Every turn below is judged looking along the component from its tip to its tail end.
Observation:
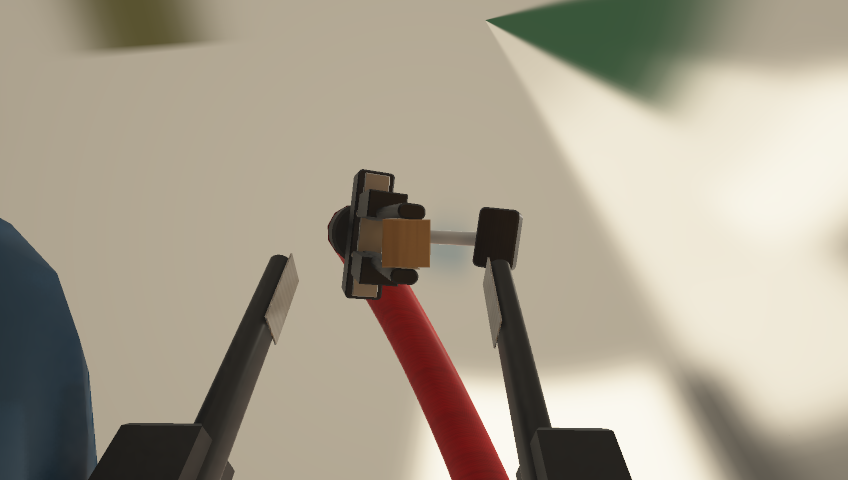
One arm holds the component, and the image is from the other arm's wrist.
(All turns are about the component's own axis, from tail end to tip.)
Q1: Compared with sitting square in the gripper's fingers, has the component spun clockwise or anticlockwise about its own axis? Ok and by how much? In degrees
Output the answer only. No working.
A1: 5.9° anticlockwise
